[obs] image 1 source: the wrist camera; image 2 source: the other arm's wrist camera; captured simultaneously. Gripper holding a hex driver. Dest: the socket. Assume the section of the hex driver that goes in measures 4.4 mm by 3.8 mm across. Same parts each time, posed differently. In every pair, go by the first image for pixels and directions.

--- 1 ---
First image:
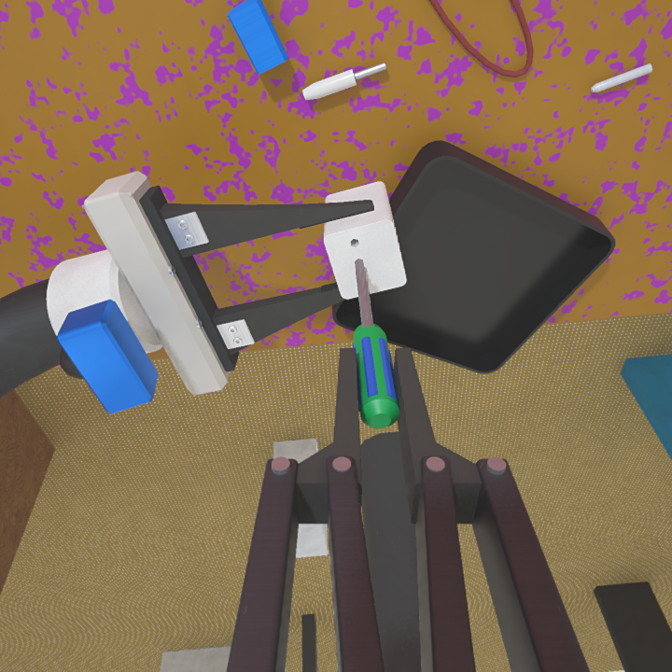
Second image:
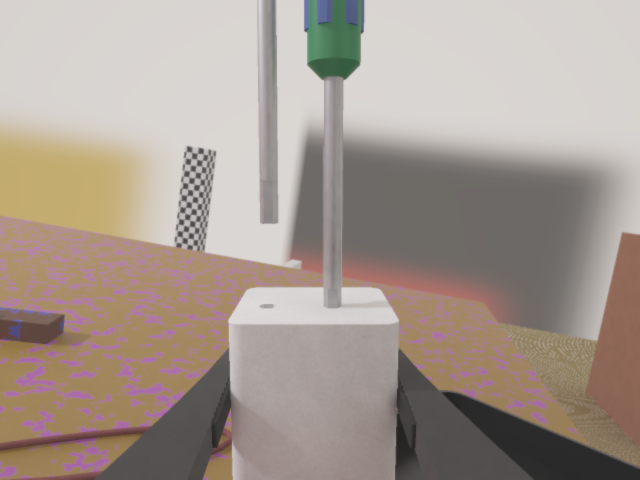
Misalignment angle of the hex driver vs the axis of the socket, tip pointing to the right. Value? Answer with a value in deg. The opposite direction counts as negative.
-2

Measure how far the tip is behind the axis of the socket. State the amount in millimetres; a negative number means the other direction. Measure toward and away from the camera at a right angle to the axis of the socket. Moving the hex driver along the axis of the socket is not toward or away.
0

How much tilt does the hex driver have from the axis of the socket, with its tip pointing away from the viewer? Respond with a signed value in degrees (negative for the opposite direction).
0

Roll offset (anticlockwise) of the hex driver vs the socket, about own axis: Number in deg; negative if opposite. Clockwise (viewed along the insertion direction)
-1
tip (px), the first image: (359, 262)
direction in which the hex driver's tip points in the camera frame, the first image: [-0.03, -0.57, 0.82]
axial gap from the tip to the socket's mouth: 20 mm

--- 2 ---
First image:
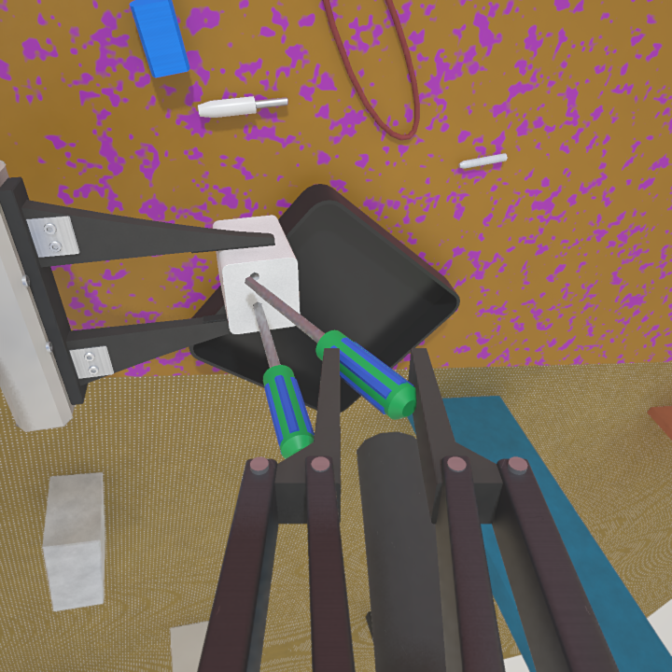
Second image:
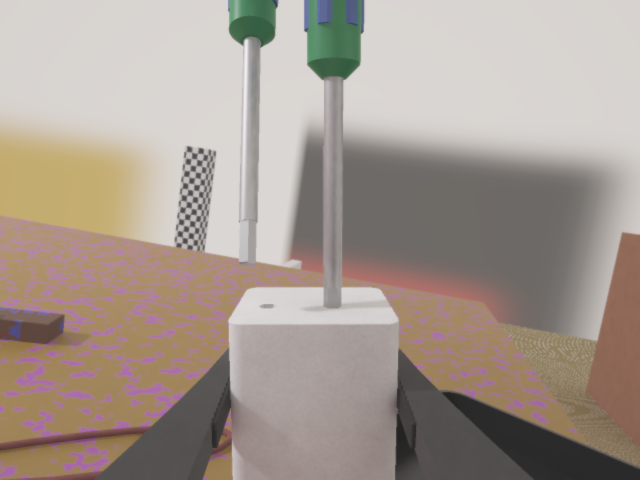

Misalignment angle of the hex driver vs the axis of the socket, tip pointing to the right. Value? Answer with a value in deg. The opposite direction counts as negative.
-21

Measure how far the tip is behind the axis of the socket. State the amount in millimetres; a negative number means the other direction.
-5

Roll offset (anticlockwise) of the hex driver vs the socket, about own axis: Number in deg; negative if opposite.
-20
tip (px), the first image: (248, 280)
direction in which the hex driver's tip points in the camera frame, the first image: [-0.58, -0.45, 0.68]
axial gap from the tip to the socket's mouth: 11 mm

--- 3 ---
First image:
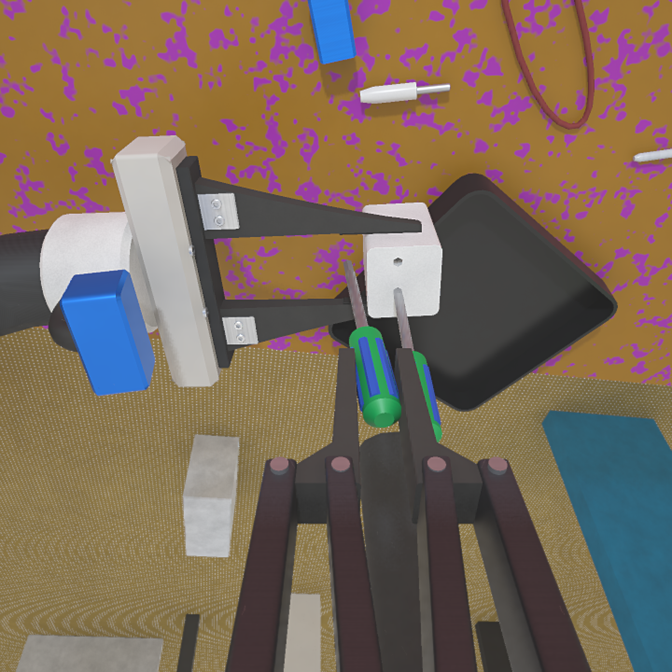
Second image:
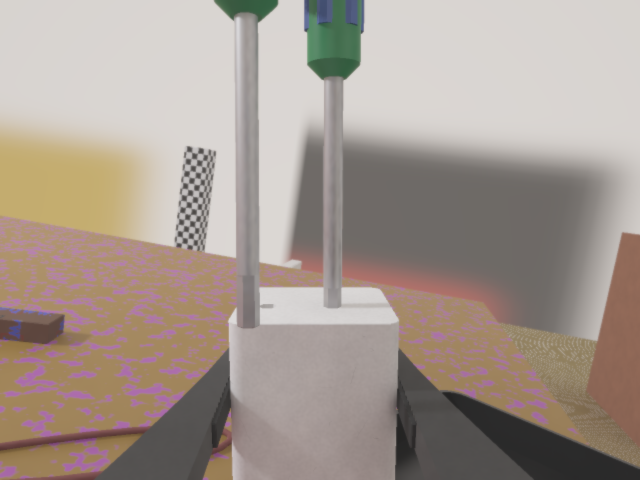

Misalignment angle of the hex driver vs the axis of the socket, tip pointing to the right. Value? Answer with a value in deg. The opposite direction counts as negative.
-5

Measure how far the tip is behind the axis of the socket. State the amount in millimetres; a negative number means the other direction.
-4

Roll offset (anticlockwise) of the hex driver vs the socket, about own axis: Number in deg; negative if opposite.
11
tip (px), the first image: (347, 263)
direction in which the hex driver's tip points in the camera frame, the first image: [-0.09, -0.56, 0.82]
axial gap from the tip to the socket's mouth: 2 mm
